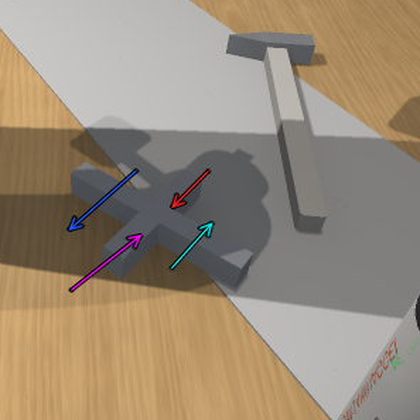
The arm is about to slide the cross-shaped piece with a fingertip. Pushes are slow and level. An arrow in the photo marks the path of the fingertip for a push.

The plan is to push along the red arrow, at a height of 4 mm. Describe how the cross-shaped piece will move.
It slides along with almost no turn.
